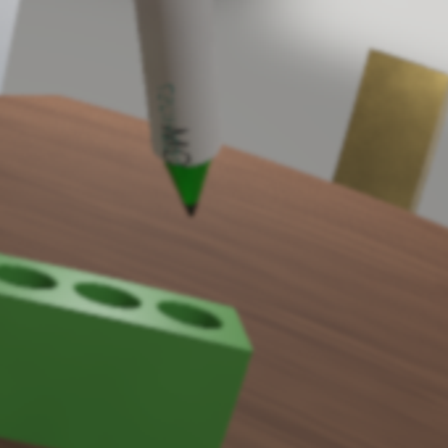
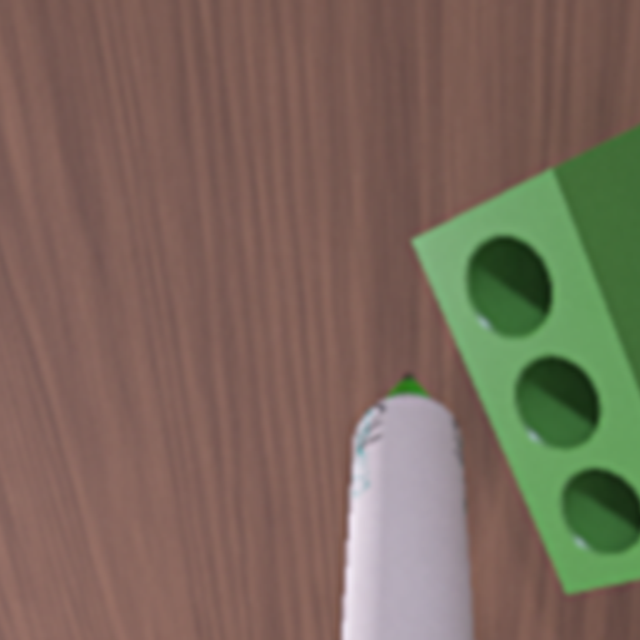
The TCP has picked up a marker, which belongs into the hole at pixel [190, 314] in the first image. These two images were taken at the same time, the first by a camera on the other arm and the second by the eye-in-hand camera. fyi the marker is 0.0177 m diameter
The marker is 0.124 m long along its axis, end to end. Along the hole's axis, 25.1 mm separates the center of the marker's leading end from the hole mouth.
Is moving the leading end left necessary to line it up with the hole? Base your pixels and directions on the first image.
no
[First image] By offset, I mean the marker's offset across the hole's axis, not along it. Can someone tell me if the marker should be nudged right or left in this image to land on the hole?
It should be nudged right.
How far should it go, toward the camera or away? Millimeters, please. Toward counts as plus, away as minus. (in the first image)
+8.3 mm
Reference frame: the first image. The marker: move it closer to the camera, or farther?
Closer
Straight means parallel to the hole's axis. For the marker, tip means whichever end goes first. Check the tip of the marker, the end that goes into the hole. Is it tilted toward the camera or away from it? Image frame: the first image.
Away from it
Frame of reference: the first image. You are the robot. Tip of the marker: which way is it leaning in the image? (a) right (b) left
a
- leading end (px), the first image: [191, 214]
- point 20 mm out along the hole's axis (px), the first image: [209, 245]
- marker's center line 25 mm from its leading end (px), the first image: [186, 142]
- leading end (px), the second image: [408, 377]
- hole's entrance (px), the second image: [508, 288]
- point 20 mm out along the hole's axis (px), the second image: [449, 323]
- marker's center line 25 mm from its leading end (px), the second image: [408, 446]
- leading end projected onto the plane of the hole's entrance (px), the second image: [482, 331]
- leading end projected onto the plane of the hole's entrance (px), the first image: [168, 299]
